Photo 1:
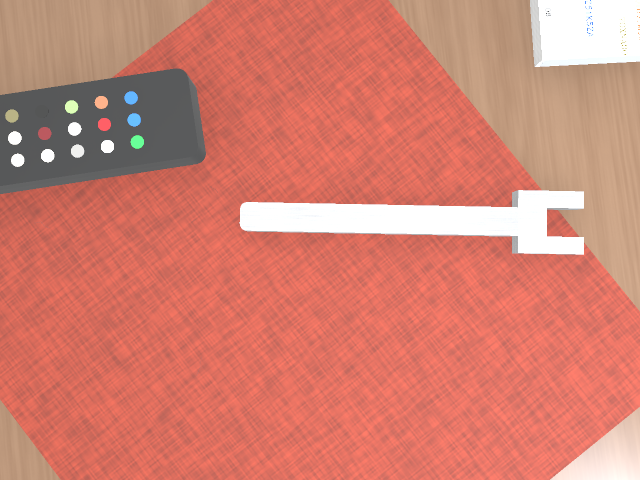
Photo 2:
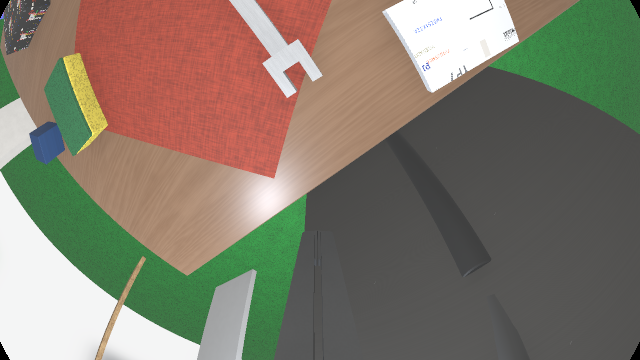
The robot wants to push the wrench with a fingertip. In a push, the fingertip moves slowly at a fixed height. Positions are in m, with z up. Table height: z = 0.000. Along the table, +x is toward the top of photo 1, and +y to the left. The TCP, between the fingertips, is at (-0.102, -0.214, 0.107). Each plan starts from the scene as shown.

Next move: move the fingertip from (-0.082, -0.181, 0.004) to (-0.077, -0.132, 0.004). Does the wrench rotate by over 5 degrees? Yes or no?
No

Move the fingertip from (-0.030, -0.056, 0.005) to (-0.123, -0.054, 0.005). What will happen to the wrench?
It slides, and turns counterclockwise by about 40° (seen from above).

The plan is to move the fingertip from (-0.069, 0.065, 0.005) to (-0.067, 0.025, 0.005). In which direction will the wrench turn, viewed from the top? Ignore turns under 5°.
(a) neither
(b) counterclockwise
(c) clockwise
a

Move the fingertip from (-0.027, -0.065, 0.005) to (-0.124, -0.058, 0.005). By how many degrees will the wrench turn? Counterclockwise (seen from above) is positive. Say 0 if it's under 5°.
39

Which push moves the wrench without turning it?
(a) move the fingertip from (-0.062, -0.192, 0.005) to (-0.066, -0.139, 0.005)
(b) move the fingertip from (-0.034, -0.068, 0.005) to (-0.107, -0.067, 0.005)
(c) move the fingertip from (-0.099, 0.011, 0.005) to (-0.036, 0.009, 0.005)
(a)

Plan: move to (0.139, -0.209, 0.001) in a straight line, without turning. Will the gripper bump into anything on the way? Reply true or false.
true

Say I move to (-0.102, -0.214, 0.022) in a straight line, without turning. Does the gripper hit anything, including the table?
No.

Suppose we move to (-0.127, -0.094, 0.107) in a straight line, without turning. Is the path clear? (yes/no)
yes
